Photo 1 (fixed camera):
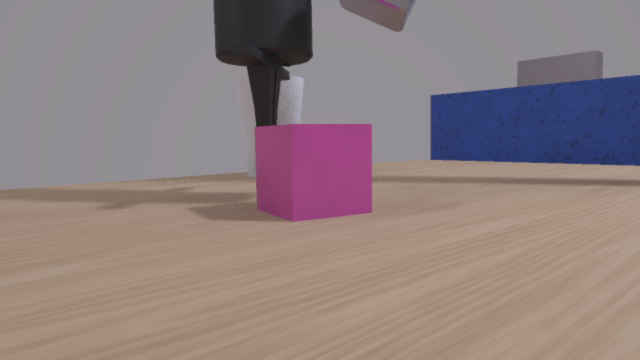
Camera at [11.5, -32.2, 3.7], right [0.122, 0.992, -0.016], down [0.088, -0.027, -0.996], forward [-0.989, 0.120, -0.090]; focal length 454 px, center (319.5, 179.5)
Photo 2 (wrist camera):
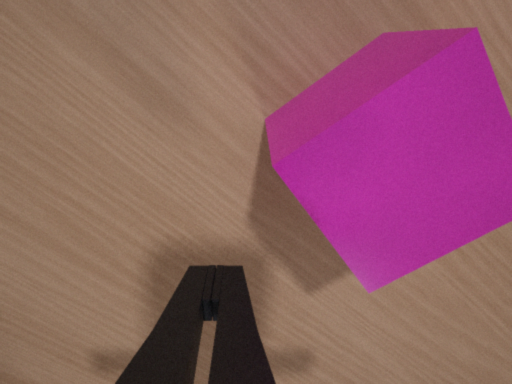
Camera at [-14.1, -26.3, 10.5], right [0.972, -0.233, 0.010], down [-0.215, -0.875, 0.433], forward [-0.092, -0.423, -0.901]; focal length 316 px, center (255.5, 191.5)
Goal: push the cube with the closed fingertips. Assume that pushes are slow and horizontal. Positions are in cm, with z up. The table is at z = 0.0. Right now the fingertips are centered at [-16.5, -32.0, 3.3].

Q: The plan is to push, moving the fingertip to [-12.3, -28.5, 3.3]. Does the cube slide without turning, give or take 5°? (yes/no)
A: no

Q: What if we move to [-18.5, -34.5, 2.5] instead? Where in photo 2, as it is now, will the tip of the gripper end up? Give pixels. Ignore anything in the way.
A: [184, 325]

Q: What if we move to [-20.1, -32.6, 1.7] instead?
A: [128, 275]
